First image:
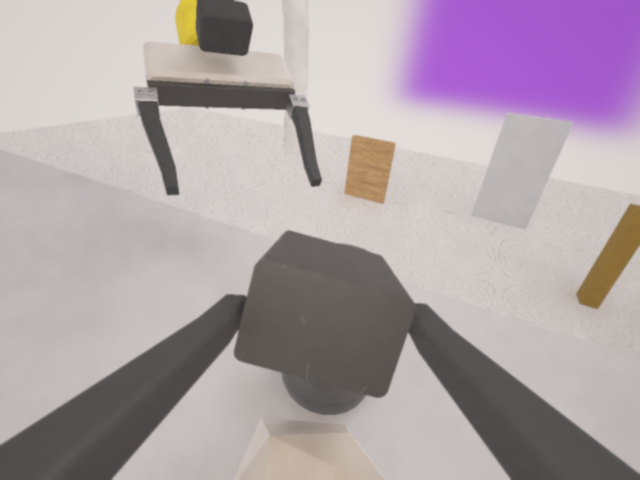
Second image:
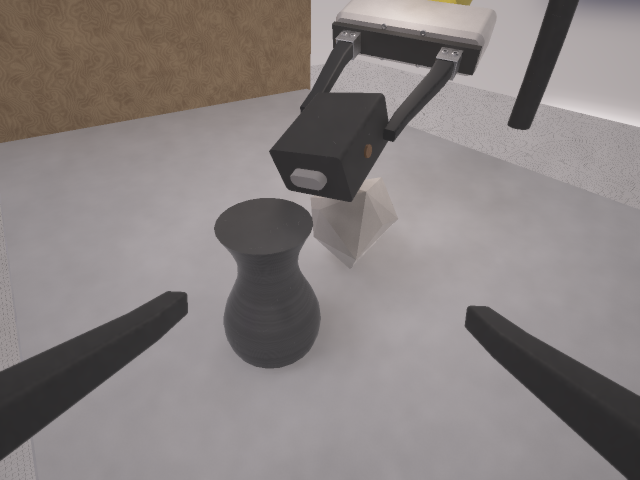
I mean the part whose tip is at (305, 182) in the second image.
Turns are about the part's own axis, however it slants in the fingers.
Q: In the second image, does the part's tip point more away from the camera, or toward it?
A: Toward

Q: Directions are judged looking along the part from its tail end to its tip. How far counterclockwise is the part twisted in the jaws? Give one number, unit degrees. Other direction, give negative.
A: -13
